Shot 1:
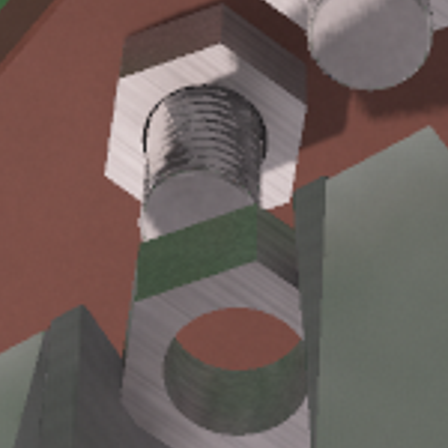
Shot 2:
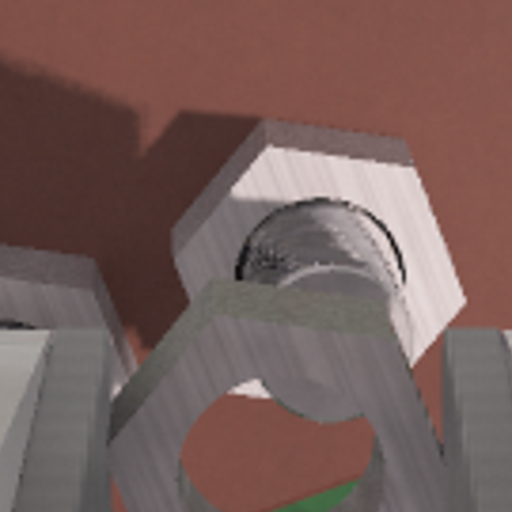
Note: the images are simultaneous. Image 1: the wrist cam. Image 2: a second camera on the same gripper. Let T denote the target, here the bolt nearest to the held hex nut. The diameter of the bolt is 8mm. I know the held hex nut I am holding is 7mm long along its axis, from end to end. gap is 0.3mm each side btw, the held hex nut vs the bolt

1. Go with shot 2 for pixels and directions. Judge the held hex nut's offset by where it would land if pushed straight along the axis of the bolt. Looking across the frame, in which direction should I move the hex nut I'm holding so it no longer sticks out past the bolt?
To the right.
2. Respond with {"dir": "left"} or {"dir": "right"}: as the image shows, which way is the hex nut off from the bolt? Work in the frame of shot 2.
{"dir": "left"}
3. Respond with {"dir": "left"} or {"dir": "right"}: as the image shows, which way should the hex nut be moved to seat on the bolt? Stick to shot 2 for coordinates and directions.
{"dir": "right"}
